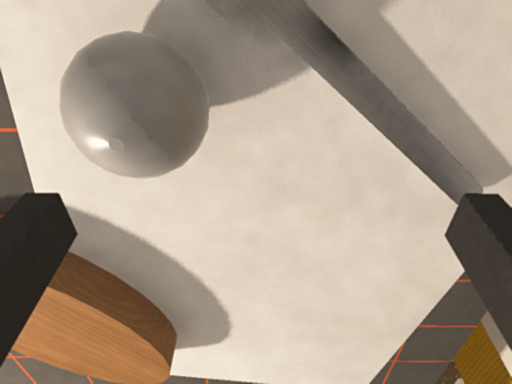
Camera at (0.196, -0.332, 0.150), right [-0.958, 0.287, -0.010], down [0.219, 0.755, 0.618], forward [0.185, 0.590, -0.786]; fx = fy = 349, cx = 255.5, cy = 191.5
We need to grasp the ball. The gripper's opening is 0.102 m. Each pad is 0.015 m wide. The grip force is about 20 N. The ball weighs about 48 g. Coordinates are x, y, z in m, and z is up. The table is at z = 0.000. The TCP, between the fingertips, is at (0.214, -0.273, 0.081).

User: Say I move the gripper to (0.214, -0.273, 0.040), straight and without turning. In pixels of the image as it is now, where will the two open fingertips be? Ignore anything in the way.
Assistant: (118, 137) and (402, 137)

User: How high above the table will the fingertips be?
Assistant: 0.040 m

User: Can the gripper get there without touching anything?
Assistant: No

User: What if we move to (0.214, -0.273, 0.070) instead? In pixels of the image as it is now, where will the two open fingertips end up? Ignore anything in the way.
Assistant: (85, 189) and (436, 190)

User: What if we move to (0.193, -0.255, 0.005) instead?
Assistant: (203, 122) and (426, 122)

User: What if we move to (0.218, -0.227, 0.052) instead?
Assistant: (157, 250) and (405, 250)

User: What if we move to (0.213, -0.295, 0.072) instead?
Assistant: (34, 124) and (444, 124)

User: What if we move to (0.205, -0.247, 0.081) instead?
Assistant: (144, 269) and (479, 270)

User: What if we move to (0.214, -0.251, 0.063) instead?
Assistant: (129, 224) and (426, 225)
